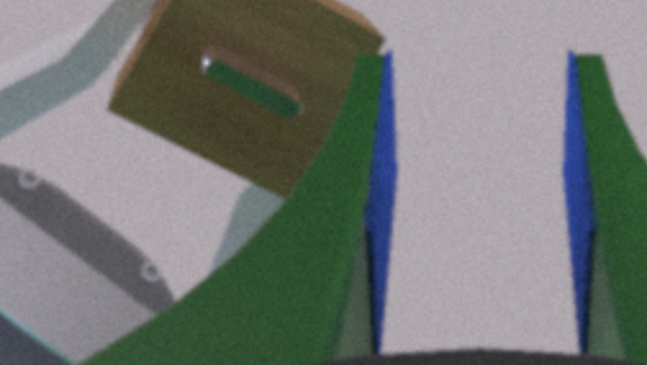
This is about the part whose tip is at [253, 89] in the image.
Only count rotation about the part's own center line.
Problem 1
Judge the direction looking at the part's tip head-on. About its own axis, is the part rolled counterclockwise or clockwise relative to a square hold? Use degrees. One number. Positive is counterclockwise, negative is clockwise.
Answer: 10
